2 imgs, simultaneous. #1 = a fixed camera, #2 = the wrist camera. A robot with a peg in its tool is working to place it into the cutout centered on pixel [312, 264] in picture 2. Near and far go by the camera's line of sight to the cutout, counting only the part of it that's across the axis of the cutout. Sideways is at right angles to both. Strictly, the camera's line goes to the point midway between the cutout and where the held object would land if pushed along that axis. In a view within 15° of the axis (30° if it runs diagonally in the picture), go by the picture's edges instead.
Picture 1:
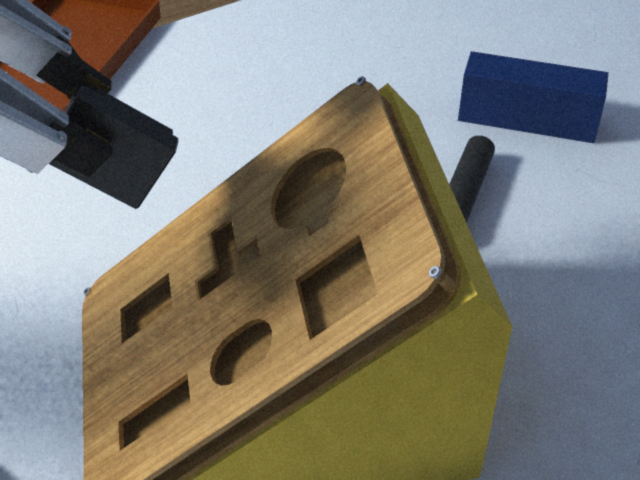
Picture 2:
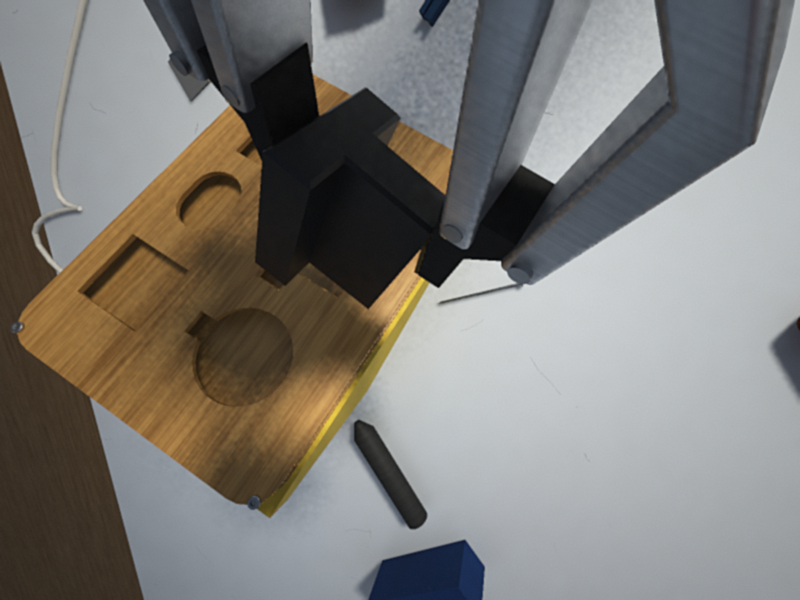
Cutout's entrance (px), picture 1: (223,250)
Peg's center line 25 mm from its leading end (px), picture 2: (354,228)
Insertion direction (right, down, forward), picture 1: [0.61, 0.50, 0.62]
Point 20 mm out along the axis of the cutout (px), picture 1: (197,230)
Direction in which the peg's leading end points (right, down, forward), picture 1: [0.83, 0.45, 0.31]
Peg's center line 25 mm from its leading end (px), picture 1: (118,136)
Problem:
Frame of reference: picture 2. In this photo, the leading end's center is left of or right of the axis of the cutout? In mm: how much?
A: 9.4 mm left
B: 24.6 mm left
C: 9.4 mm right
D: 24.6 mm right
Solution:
C
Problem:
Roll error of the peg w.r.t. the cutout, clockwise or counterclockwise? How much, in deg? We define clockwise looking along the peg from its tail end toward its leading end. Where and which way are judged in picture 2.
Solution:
2.1° clockwise
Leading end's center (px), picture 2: (336,264)
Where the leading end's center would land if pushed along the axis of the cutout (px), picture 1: (226,209)
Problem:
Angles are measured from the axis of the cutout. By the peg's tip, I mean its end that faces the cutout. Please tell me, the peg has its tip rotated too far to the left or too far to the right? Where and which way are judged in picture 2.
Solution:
Too far to the left.
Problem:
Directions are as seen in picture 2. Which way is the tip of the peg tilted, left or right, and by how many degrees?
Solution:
Left, 21.7 degrees
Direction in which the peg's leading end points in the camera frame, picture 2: [-0.39, 0.38, 0.84]
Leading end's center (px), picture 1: (162,160)
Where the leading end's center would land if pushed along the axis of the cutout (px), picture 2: (348,300)
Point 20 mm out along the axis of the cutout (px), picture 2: (304,248)
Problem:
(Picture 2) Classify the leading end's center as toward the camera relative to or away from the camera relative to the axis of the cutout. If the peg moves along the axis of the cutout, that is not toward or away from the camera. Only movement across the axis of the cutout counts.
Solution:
Toward
